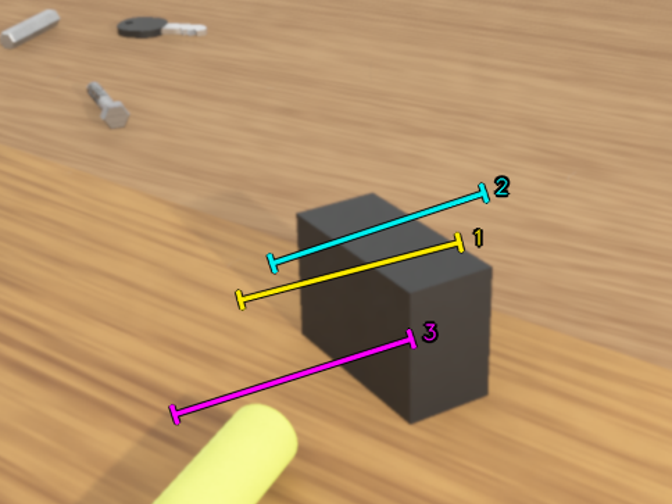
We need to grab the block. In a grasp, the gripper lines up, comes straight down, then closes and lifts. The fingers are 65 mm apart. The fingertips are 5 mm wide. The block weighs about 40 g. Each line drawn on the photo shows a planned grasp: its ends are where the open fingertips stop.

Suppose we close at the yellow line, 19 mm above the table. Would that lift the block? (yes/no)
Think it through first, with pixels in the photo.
Open fingertips: [240, 300] and [459, 242]
Way in: clear.
The fingers overlap it by 17 mm from their tips.
Width at the pads: 23 mm
Once gripped, the pads press on it head-on.
Weight: about 40 g
Center of mass: [390, 302], 18 mm horizontally from the middle of where it's gripped
The pads can hold that.
Answer: yes
